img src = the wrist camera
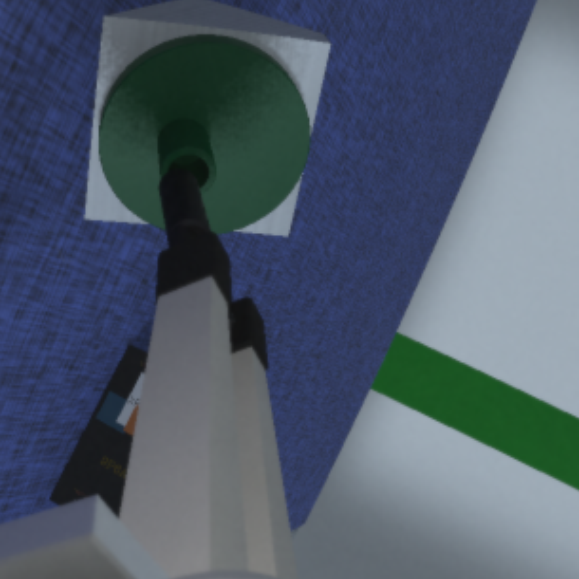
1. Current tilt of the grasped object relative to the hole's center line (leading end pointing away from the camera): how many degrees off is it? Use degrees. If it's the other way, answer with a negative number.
+3
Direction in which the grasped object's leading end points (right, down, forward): [-0.12, -0.56, 0.82]
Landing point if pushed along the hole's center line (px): (176, 173)
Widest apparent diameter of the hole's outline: 42 px
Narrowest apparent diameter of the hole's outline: 37 px
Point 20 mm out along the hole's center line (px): (193, 202)
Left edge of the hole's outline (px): (167, 176)
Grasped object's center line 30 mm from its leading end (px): (187, 228)
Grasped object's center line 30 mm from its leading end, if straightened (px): (184, 234)
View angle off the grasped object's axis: 24°
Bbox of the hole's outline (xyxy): [167, 154, 209, 192]
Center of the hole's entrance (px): (188, 173)
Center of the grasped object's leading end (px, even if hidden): (178, 185)

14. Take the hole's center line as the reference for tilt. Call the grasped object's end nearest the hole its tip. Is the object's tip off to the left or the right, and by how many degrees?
The left, 2°

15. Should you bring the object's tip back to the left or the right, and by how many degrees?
The right, 2°
